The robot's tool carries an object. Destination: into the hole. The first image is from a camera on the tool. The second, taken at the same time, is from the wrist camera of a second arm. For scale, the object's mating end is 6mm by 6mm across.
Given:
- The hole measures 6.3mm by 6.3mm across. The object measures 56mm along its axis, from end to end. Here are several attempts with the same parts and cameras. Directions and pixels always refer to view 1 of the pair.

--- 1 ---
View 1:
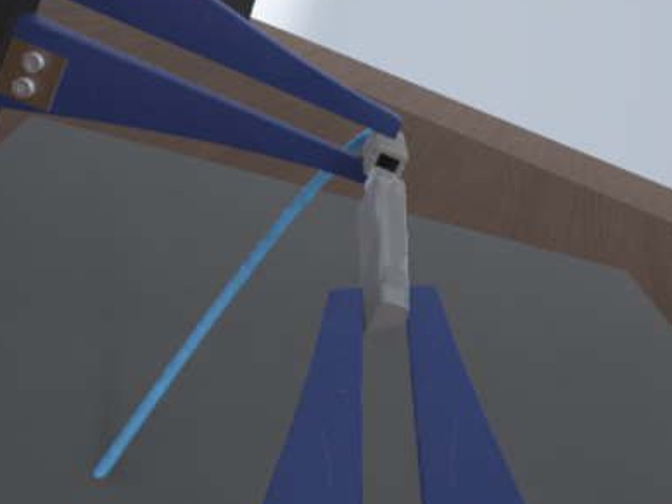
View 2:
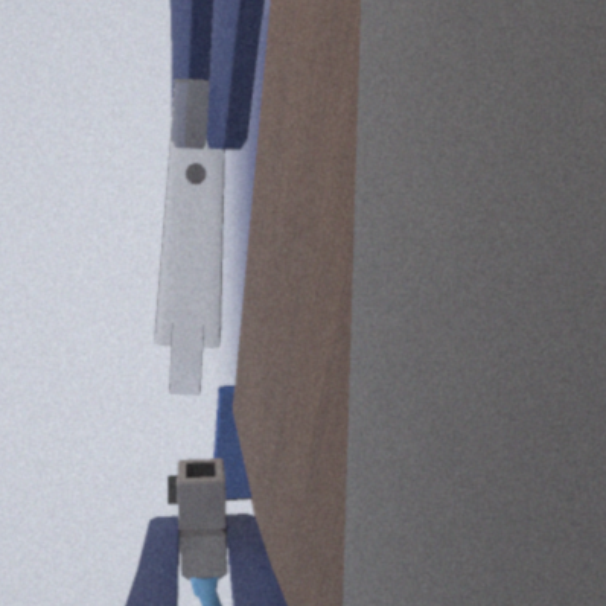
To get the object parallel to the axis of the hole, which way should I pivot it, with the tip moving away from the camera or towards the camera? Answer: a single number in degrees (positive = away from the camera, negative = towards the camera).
5.0
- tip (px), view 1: [380, 179]

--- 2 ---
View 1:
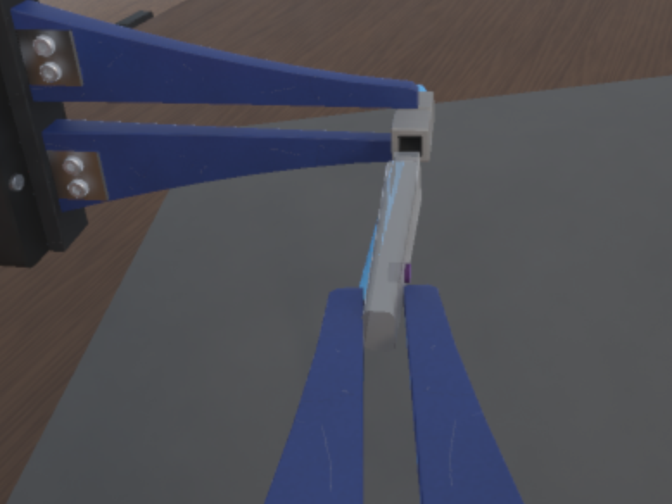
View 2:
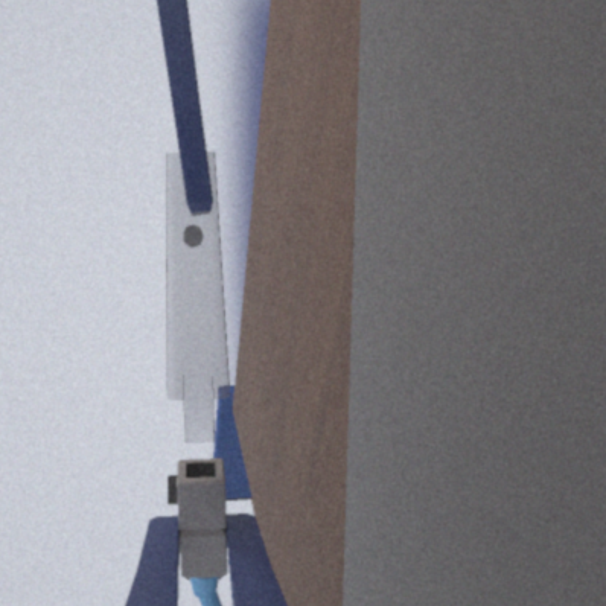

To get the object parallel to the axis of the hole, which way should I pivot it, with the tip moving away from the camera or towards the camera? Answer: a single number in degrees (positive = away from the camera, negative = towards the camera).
0.0
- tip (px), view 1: [407, 161]

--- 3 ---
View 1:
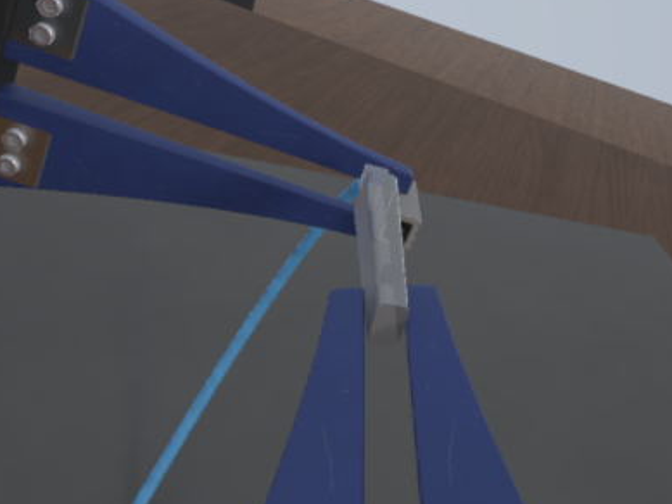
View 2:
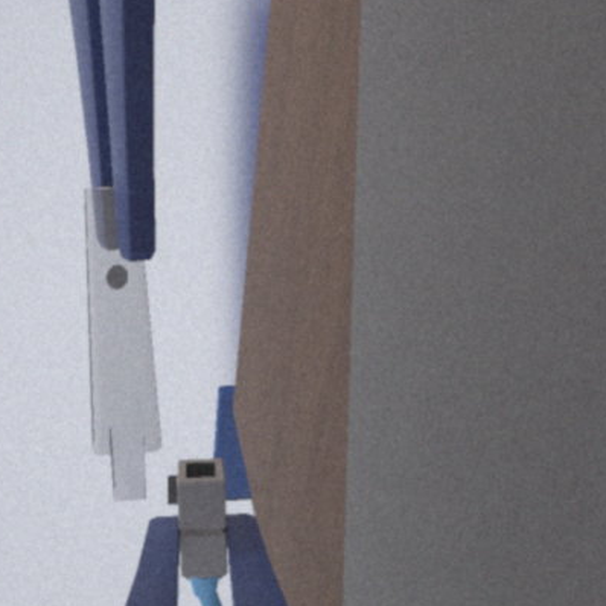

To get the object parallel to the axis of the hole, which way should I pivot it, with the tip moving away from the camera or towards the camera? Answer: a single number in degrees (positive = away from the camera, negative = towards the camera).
0.9
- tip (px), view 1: [373, 176]

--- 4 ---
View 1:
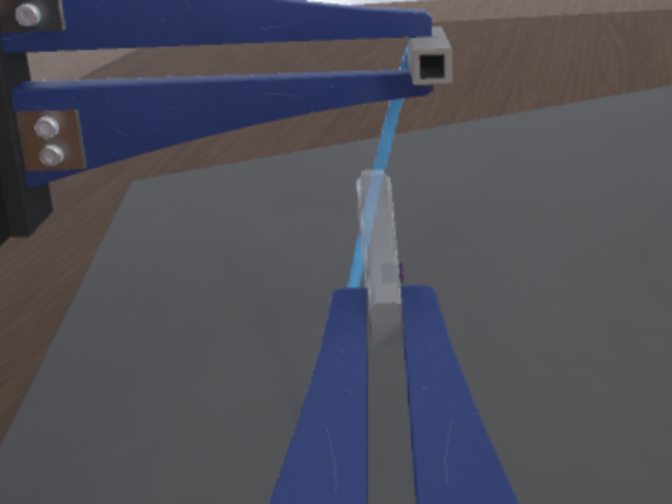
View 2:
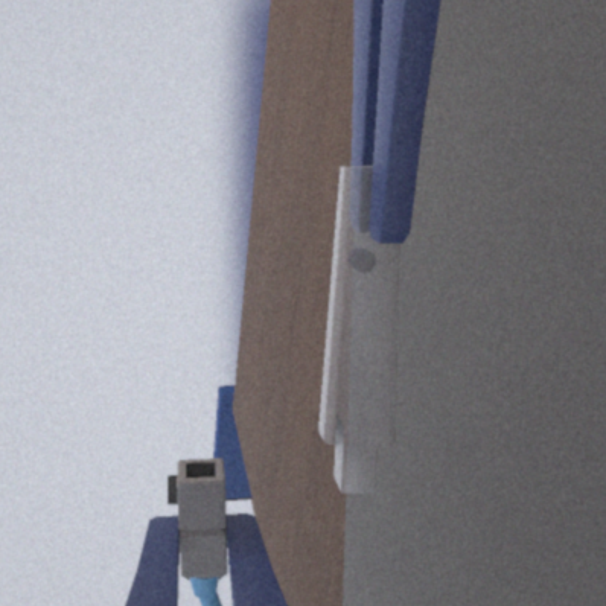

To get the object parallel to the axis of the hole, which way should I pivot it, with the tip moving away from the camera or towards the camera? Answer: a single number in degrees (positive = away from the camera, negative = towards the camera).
1.3
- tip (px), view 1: [372, 180]

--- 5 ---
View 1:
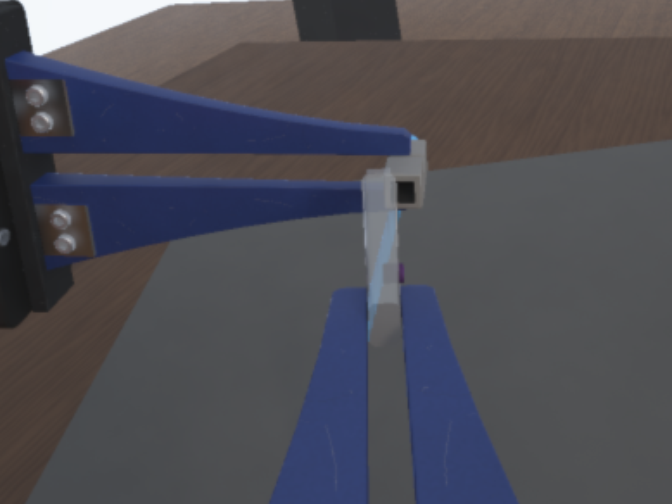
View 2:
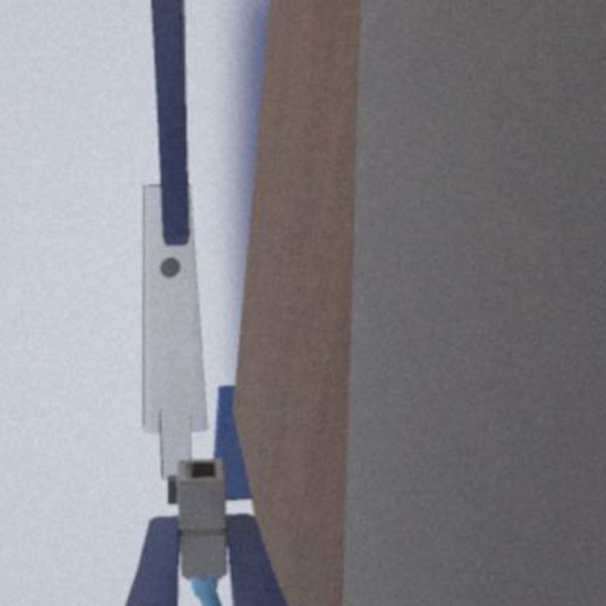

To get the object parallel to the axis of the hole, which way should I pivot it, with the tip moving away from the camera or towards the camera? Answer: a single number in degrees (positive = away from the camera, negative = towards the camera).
-1.7
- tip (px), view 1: [378, 179]
